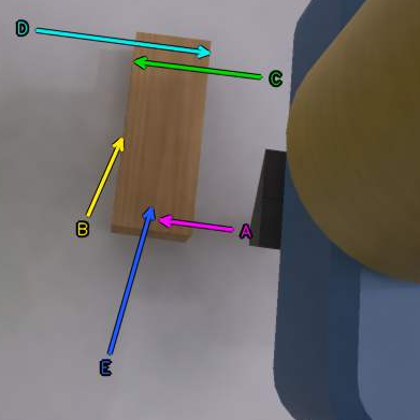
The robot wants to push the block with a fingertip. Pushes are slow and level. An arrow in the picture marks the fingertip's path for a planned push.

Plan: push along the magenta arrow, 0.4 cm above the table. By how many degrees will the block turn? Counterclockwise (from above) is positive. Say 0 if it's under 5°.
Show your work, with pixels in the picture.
The push goes from (231, 229) to (161, 220).
In the picture, it goes mostly left.
The center of mass is at (160, 136). Projected to the push's height, it's at (159, 140).
The push's line passes below the center of mass.
Pushing left, below the center of mass, turns it clockwise.
Answer: -22
